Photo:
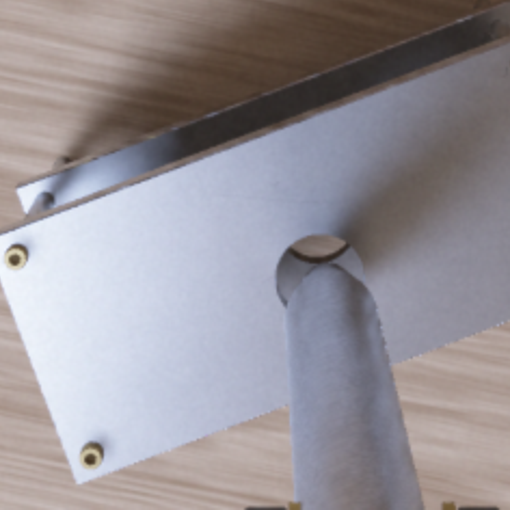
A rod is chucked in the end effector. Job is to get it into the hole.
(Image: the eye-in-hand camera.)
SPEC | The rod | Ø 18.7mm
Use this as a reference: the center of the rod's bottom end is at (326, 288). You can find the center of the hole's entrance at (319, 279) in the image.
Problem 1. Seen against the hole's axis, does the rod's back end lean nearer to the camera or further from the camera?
nearer

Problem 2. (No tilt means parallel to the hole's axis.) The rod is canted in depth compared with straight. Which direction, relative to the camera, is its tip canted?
Away from the camera

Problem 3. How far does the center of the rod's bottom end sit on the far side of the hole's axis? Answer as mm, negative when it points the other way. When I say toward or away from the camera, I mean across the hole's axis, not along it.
0

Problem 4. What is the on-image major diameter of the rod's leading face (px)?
52

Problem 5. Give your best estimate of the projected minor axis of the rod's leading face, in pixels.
50

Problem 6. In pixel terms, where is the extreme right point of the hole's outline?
(364, 276)

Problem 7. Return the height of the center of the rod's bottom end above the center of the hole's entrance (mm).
3

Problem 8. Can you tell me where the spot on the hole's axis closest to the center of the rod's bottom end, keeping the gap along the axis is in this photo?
(320, 287)

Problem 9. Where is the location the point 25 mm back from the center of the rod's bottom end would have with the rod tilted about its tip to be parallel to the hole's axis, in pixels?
(332, 375)

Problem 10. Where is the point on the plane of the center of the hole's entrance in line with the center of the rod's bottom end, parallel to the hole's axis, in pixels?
(326, 279)
